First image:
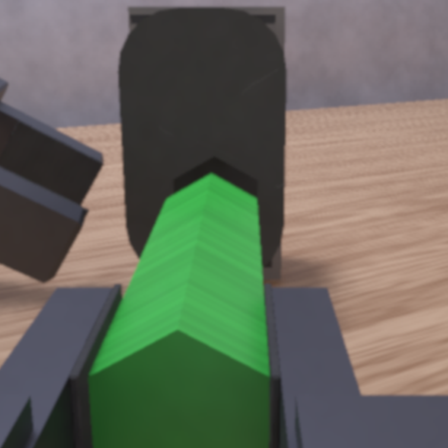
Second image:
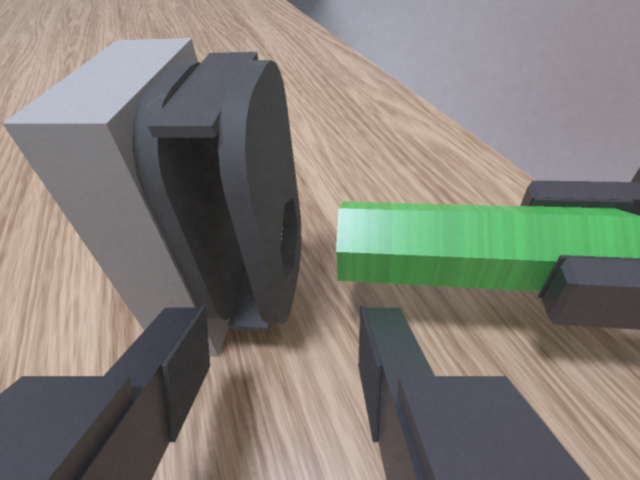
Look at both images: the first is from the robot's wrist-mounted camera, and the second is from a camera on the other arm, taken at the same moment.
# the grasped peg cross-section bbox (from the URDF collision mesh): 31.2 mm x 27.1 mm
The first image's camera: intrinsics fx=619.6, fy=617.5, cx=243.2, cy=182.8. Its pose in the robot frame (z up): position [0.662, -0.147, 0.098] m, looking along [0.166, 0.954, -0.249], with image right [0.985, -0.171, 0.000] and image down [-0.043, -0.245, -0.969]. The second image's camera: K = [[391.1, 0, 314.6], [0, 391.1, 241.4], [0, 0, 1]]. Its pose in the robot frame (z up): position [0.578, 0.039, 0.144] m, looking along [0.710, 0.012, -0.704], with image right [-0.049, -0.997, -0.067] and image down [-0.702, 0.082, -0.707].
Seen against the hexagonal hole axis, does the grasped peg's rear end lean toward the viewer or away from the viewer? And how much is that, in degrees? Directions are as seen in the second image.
0.0 degrees

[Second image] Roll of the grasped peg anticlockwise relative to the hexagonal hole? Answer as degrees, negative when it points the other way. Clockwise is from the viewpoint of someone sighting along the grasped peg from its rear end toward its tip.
0.0

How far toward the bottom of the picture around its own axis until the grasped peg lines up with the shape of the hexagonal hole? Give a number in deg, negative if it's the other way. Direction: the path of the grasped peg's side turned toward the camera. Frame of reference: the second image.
0.0

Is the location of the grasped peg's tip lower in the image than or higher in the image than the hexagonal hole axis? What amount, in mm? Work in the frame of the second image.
Lower, 0.2 mm

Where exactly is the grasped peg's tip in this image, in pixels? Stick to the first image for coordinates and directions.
(212,223)

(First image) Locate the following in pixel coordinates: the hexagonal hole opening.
(214,204)

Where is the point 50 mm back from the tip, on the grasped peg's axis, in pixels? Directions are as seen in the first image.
(201,292)

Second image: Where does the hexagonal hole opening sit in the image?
(289,237)

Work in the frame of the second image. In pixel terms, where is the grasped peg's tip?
(339,240)

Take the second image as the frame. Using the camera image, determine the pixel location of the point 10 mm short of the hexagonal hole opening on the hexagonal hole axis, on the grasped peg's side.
(315,238)

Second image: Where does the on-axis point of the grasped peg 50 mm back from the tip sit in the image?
(477,245)

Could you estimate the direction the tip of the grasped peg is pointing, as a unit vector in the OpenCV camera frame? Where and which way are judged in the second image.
[-0.99, -0.04, 0.13]

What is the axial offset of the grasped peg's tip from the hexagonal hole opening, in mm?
19.3 mm

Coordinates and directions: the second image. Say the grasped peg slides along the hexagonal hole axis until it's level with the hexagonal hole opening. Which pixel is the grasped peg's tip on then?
(289,238)

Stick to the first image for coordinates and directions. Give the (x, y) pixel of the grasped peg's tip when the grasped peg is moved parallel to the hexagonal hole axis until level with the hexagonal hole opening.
(214,205)
